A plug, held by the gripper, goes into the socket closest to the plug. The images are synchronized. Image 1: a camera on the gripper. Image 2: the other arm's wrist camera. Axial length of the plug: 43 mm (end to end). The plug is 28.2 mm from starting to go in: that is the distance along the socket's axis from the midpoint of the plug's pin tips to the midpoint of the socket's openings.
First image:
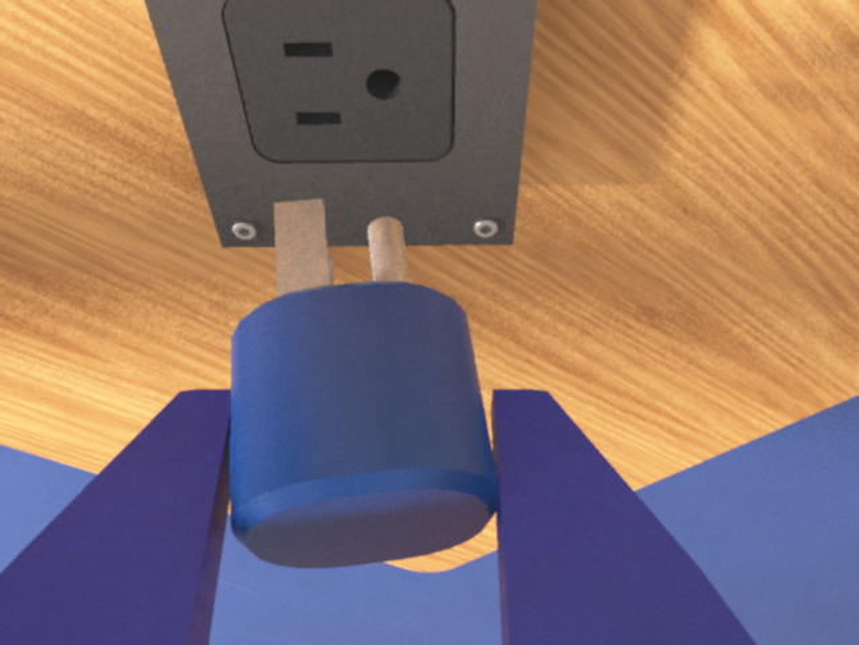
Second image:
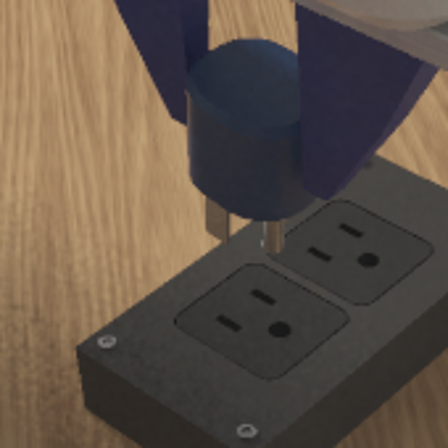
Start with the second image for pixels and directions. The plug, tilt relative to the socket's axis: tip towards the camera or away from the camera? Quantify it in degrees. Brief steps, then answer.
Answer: Tip at (253, 234)
30 mm back along its center line: (257, 131)
If it were straight, that would be at (251, 118)
The difference has a component of 12.2 px towards the camera
At about 2.79 px/mm, that's 12.2 / 2.79 = 4.4 mm
Its rear end leans asin(4.4 / 30) = 8° that way, so its tip points away from the camera
So: away, 8°

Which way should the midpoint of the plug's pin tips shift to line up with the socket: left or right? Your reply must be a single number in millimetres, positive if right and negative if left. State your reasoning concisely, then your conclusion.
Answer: Tip at (253, 234), socket at (261, 319)
Gap along the axis ≈ 28.2 mm
Pushed straight in, it lands at (255, 327)
Its miss has a component of 6.2 px left
Scale that way ≈ 4.11 px/mm
Offset = 6.2 / 4.11 = 1.5 mm
So: 1.5

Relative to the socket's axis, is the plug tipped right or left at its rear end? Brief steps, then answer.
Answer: Tip at (253, 234)
30 mm back along its center line: (257, 131)
If it were straight, that would be at (251, 118)
The difference has a component of 5.8 px right
At about 4.81 px/mm, that's 5.8 / 4.81 = 1.2 mm
Its rear end leans asin(1.2 / 30) = 2° that way, so its tip points left
So: right

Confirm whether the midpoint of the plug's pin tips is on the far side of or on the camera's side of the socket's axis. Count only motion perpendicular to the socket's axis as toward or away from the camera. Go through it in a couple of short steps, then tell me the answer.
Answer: The second image: tip at (253, 234), socket at (261, 319)
The first image: tip at (342, 229), socket at (346, 85)
Let g be the gap along the axis, d the offset away from the second image's camera, and s the offset to the right in the second image
s ≈ -1.5 mm
In the second image it looks 19.0 mm out along the axis: 0.75 g + 0.66 d = 19.0
In the first image it looks 19.1 mm out along the axis: 0.59 g - 0.49 d - 0.64 s = 19.1
Solving: g = 28.1 mm, d = -3.2 mm
So: camera's side

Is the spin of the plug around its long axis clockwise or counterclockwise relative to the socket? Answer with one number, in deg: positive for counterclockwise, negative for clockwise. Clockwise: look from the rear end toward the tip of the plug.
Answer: -1
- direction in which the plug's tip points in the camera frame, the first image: [-0.13, -0.83, 0.54]
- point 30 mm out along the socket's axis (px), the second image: (260, 219)
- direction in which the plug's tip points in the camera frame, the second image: [-0.02, 0.52, 0.86]
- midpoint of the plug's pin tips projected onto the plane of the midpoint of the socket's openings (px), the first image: (353, 102)

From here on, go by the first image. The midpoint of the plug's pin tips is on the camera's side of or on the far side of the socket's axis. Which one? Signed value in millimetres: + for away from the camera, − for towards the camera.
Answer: 3.0

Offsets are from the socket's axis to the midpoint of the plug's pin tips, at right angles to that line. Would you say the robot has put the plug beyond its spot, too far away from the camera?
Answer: Yes
